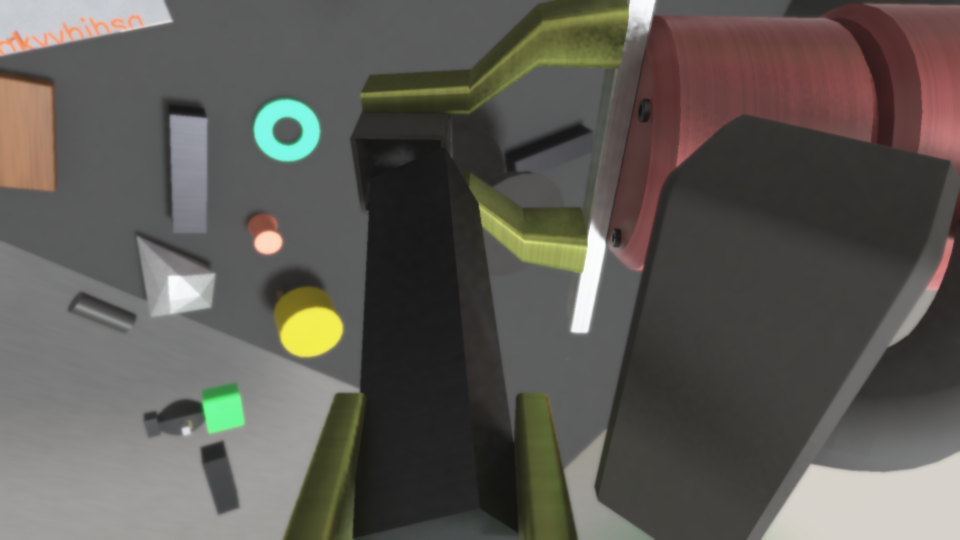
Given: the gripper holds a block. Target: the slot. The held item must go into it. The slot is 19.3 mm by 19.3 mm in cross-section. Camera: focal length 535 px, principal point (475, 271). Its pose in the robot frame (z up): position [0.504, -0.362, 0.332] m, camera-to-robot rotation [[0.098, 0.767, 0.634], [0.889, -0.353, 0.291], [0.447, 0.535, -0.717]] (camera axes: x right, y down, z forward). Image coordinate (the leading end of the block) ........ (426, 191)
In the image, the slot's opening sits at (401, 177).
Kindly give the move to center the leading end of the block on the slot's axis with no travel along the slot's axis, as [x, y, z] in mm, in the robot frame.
[-0.8, -5.7, -3.0]

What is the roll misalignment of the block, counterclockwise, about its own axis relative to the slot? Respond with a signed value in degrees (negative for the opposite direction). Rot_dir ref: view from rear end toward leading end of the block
24

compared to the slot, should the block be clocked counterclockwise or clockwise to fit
clockwise

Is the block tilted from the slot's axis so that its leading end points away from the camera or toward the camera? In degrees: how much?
8 degrees toward

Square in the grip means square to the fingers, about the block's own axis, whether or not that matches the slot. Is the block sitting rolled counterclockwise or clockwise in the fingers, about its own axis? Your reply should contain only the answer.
Counterclockwise

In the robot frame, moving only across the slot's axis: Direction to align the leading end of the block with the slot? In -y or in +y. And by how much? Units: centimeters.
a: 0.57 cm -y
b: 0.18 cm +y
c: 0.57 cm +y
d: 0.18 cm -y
a

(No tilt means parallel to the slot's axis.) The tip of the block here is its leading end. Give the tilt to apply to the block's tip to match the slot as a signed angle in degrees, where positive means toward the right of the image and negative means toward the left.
+8°

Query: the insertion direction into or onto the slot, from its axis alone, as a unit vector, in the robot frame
[0.00, 0.46, -0.89]

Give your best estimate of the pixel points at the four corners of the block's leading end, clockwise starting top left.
(370, 178), (445, 146), (478, 203), (410, 230)

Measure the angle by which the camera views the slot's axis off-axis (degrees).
31

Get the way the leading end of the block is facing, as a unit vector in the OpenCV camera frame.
[-0.10, -0.76, 0.65]

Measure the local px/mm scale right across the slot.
4.3

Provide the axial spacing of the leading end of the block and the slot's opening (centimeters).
0.63

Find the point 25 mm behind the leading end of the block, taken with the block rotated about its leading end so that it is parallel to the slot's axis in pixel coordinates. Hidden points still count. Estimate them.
(415, 259)

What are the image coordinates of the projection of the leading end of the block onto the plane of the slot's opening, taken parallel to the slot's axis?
(428, 177)

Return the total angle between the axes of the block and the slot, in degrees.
12
